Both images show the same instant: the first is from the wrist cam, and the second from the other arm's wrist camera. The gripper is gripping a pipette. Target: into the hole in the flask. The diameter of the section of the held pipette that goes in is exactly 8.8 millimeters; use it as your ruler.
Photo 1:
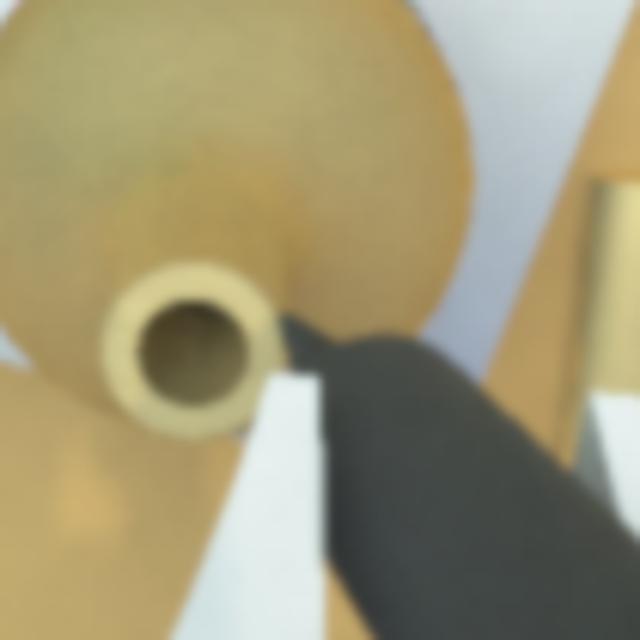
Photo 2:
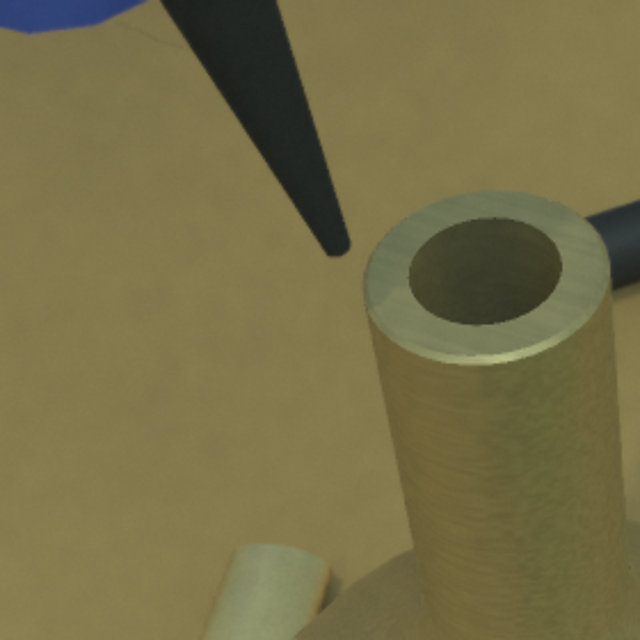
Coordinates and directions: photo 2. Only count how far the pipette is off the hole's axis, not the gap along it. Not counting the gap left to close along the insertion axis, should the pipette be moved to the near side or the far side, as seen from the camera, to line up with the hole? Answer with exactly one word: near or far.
far
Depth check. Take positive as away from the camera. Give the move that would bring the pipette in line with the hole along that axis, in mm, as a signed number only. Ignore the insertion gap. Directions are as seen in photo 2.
+2
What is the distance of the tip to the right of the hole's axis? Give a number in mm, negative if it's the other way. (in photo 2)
-9
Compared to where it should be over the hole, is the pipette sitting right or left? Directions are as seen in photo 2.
left
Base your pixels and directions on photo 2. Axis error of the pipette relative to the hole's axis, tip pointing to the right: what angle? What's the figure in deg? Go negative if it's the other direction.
10
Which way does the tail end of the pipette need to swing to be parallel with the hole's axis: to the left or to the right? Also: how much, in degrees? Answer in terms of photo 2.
Right, 10°
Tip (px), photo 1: x=285, y=321
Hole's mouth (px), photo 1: x=193, y=353
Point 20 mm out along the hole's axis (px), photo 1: x=185, y=428
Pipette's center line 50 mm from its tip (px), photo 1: x=435, y=509
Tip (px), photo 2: x=338, y=247
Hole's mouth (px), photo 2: x=485, y=270
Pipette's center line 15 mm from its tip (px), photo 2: x=252, y=66
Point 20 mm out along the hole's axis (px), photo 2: x=452, y=22
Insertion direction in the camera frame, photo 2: [0.09, 0.62, 0.78]
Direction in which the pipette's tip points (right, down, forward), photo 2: [0.27, 0.58, 0.77]
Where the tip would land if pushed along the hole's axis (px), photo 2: x=352, y=317
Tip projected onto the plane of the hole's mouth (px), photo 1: x=285, y=301
